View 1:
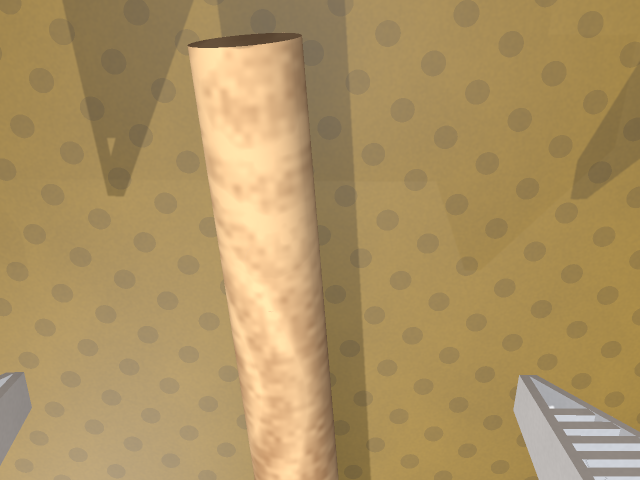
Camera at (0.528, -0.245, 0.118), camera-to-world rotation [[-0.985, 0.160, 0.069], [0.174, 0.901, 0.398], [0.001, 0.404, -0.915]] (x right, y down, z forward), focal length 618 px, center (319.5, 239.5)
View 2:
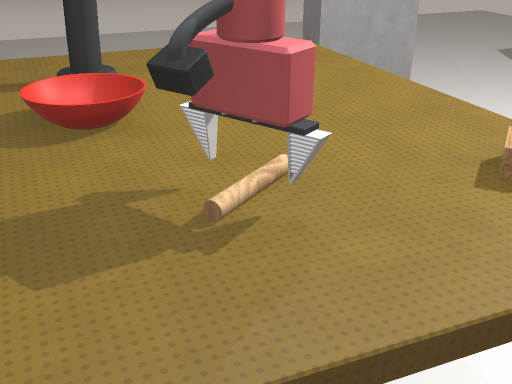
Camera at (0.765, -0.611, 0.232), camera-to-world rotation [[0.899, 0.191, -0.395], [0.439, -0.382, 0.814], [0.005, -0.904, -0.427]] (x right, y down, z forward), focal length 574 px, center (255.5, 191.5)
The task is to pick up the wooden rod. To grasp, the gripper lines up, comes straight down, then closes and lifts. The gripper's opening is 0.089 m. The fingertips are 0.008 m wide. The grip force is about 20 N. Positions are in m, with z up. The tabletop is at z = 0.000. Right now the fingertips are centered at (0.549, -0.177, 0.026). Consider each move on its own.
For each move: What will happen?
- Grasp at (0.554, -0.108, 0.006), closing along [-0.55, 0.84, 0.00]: A finger catches its edge, and pushes it aside.
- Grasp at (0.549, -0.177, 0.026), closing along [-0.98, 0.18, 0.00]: The fingers miss it, and close on air.
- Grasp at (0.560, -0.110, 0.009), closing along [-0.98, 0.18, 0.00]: It's held firmly, and lifts cleanly.
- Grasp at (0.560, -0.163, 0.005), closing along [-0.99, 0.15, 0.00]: It's held firmly, and lifts cleanly.
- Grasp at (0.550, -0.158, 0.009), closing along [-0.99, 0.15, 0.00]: It's held firmly, and lifts cleanly.
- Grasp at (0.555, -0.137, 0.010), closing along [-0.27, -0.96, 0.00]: A finger hits the wooden rod on the way in.
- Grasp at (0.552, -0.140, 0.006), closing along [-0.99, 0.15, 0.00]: It's held firmly, and lifts cleanly.
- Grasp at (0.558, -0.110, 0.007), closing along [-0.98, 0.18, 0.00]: It's held firmly, and lifts cleanly.
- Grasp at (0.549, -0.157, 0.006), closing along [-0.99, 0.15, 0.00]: It's held firmly, and lifts cleanly.
